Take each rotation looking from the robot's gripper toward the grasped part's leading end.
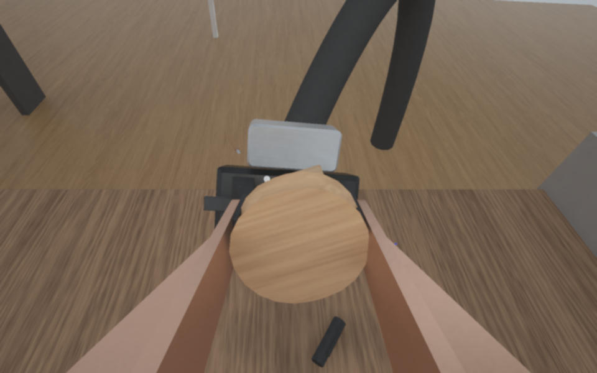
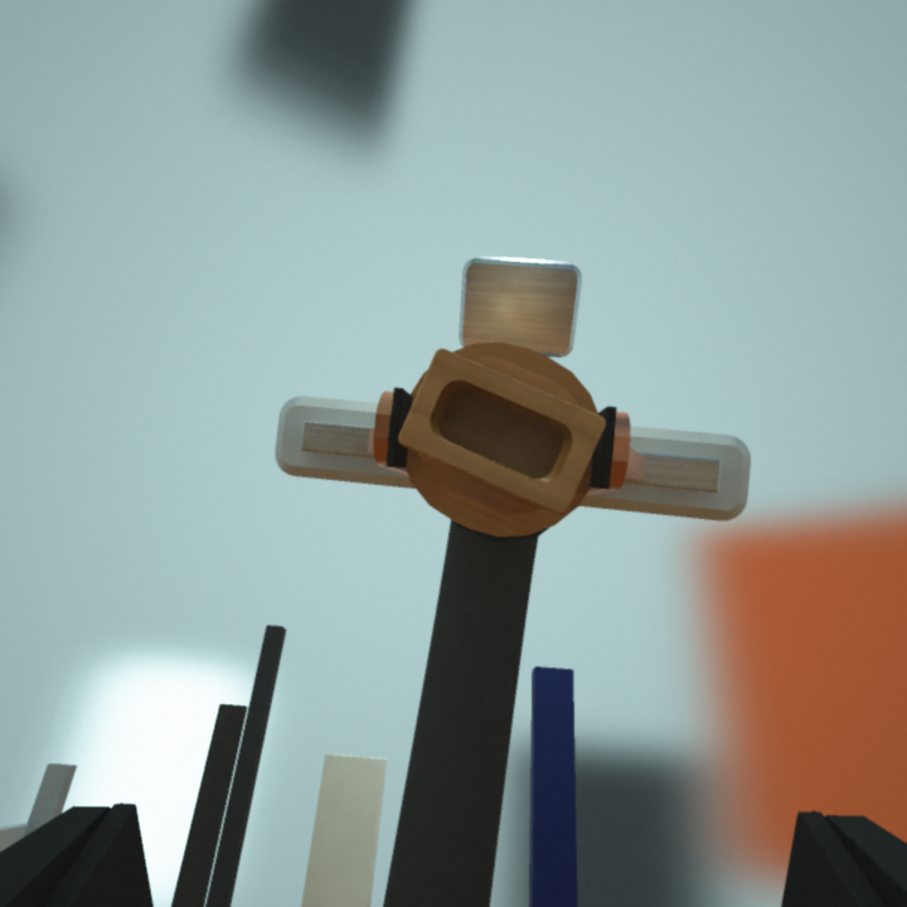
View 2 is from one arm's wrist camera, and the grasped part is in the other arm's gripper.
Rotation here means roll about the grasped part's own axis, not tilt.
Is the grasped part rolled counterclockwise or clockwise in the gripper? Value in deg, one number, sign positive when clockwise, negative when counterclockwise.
-18
